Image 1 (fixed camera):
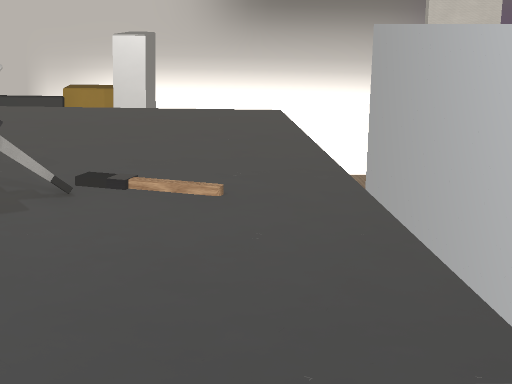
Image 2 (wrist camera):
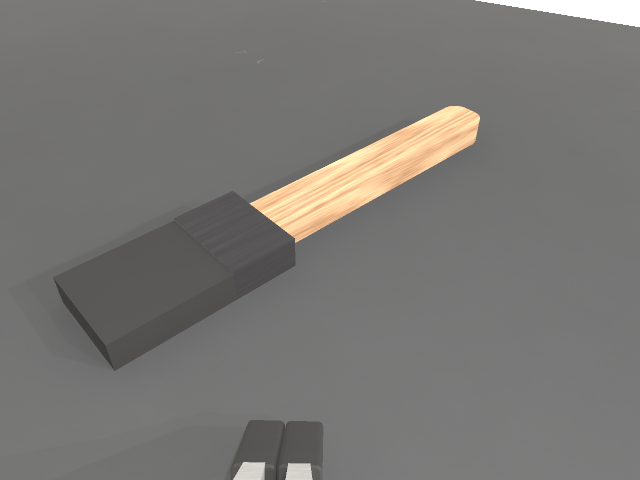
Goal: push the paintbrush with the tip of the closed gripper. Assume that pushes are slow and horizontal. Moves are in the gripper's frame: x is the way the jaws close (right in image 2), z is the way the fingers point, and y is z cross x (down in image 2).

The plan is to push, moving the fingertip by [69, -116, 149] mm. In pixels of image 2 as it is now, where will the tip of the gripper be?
[448, 101]

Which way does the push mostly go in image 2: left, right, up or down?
up

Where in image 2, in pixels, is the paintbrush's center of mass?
[283, 217]

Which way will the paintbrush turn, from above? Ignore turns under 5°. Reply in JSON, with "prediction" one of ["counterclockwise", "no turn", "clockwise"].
{"prediction": "counterclockwise"}

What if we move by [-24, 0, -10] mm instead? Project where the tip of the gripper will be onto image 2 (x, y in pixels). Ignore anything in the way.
[183, 450]

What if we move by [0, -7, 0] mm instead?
[287, 412]

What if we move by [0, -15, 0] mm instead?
[286, 381]
